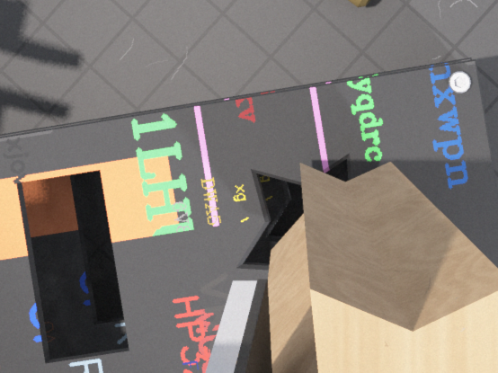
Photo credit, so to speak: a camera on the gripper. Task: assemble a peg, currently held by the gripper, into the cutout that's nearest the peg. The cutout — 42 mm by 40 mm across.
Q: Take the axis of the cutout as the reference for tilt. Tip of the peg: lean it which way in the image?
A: Right
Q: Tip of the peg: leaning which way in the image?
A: Left
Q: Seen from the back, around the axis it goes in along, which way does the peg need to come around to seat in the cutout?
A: Counterclockwise
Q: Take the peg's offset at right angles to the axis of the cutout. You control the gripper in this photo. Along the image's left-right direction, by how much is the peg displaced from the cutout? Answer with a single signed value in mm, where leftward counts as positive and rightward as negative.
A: -10.1 mm
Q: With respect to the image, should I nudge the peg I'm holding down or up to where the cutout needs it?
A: down
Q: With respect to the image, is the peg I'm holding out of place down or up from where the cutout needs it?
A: up
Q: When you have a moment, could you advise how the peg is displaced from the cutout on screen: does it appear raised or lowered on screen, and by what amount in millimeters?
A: Raised, 2.4 mm
